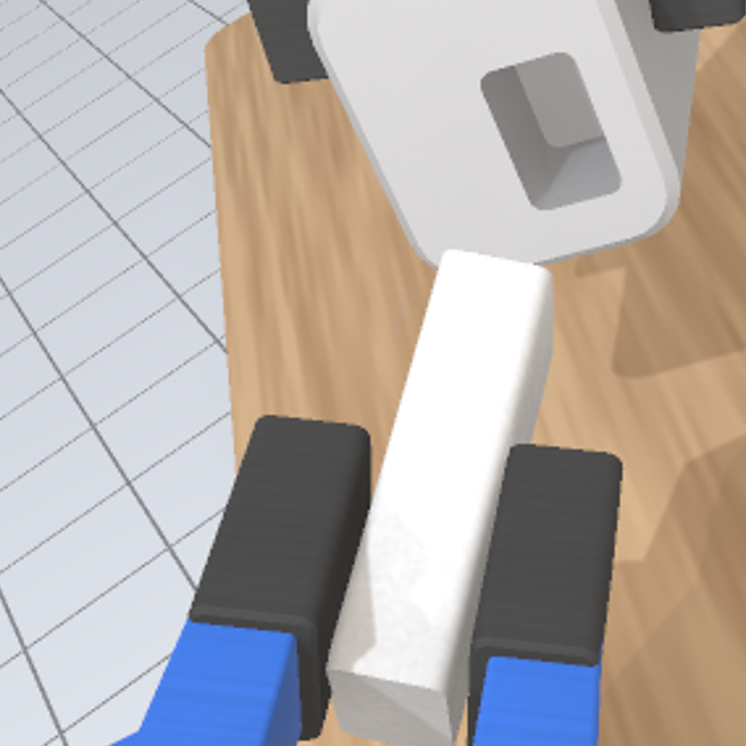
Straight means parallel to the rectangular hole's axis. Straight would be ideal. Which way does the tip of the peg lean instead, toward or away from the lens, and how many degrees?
Toward the lens, 24.4°
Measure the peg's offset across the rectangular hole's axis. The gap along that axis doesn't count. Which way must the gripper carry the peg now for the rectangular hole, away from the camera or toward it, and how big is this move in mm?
Toward the camera, 1.7 mm.
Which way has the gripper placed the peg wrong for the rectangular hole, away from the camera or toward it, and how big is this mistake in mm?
Away from the camera, 1.7 mm.
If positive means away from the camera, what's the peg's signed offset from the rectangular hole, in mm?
+1.7 mm
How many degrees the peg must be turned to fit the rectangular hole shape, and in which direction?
25.1° counterclockwise
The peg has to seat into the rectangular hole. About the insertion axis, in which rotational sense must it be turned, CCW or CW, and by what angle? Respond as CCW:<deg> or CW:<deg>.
CCW:25.1
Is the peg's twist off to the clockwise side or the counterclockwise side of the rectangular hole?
clockwise
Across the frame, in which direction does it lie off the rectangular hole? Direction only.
left
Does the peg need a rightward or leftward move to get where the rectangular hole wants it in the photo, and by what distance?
Rightward, 1.1 mm
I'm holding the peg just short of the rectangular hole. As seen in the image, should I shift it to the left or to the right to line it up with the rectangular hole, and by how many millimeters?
To the right, 1.1 mm
